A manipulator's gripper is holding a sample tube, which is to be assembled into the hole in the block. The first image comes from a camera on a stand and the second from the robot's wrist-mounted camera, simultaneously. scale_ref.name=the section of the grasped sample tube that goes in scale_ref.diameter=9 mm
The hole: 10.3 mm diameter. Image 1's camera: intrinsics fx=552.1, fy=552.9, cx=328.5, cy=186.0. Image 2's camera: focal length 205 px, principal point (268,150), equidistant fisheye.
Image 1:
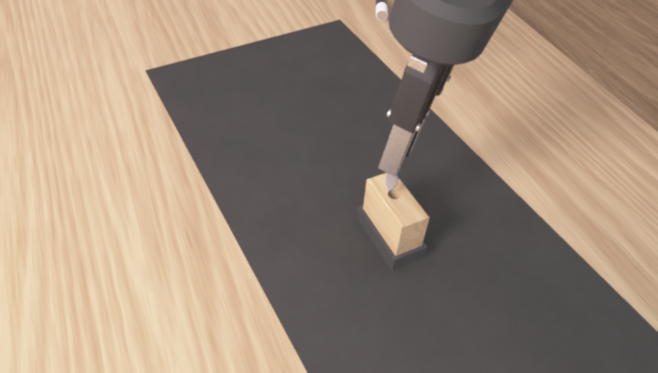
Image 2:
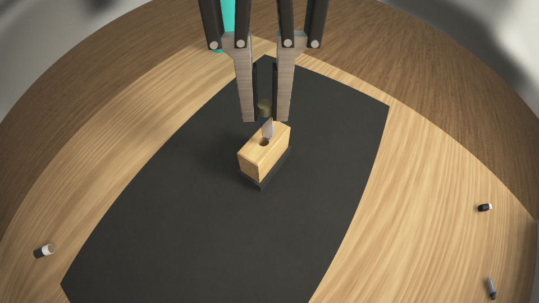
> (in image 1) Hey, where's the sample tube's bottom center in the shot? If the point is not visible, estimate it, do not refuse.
(389,190)
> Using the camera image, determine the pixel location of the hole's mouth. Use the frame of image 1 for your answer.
(394,194)
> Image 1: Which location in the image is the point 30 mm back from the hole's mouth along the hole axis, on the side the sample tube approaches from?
(399,166)
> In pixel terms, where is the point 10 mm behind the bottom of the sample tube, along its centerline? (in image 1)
(391,181)
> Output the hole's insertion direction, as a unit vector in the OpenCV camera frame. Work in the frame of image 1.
[-0.04, 0.68, 0.74]
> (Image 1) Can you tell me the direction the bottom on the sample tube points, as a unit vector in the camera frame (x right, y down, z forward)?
[-0.07, 0.71, 0.71]
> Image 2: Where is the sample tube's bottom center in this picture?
(267,140)
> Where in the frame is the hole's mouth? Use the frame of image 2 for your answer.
(263,141)
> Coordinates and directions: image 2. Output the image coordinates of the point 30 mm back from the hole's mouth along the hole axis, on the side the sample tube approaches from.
(262,119)
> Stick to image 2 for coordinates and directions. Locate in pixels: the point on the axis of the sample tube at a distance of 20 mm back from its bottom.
(266,125)
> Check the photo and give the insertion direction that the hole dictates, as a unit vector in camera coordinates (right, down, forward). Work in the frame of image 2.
[0.00, 0.54, 0.84]
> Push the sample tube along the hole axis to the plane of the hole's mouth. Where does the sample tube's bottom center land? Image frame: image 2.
(267,144)
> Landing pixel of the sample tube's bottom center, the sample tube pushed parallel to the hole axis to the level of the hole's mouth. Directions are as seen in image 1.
(388,196)
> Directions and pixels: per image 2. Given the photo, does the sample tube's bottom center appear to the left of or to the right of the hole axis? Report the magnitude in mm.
right, 3.9 mm
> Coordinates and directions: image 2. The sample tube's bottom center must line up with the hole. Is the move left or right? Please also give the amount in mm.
left, 3.9 mm
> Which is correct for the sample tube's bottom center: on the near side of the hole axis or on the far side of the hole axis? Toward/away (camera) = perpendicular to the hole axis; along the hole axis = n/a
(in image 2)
near side
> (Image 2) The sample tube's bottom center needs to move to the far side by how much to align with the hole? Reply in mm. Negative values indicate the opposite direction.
2.8
